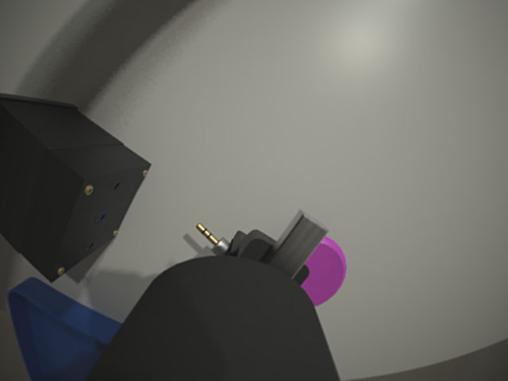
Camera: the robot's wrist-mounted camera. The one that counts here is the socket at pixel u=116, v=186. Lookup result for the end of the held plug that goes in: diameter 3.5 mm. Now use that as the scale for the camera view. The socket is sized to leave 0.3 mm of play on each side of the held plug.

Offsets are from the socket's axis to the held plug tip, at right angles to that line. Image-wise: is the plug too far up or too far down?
Too far up

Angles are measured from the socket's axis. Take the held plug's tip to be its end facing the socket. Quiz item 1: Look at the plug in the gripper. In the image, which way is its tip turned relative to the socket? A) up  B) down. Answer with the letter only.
A

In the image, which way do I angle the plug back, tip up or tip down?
Tip down

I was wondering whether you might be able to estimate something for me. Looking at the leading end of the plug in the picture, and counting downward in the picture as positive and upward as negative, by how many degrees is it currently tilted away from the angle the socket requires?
-11.7°

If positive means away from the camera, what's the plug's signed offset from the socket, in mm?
+9.5 mm
